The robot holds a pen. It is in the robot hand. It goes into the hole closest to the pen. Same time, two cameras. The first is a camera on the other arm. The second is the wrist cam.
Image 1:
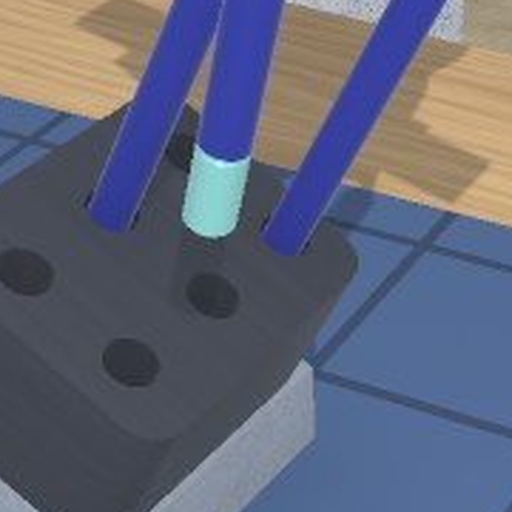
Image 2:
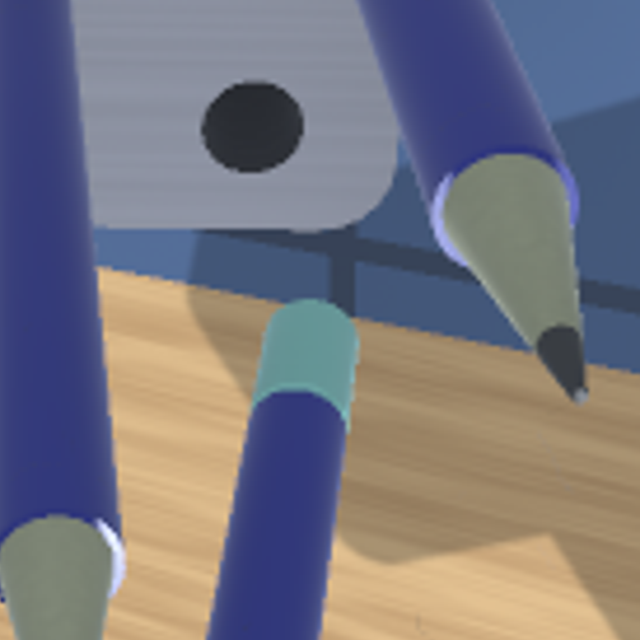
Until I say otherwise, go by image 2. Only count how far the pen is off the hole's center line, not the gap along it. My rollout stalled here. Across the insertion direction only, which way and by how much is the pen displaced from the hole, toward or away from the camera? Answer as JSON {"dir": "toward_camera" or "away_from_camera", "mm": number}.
{"dir": "away_from_camera", "mm": 1}
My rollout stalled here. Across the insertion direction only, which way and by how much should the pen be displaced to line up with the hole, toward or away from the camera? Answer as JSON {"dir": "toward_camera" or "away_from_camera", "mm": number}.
{"dir": "toward_camera", "mm": 1}
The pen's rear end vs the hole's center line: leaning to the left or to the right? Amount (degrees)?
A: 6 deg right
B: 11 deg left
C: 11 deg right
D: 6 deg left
B
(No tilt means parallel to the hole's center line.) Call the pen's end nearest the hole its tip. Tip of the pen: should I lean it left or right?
Left.
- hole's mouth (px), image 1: (131, 362)
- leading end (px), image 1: (208, 223)
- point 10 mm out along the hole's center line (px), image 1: (149, 325)
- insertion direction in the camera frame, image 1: [-0.42, 0.52, 0.74]
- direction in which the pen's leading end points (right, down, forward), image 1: [-0.25, 0.63, 0.73]
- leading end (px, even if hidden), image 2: (312, 333)
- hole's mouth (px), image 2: (252, 127)
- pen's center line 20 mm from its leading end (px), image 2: (290, 469)
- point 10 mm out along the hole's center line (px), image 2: (263, 176)
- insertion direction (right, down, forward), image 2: [-0.04, -0.44, 0.90]
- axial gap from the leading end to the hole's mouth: 37 mm
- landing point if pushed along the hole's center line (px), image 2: (265, 134)
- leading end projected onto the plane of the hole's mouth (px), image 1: (134, 370)
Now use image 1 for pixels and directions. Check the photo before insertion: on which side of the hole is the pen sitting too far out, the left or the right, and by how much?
The right, 1 mm
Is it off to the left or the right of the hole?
right
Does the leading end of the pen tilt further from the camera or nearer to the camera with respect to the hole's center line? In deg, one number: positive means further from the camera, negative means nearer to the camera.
-3
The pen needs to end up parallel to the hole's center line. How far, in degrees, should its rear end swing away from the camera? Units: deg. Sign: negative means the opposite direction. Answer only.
-3
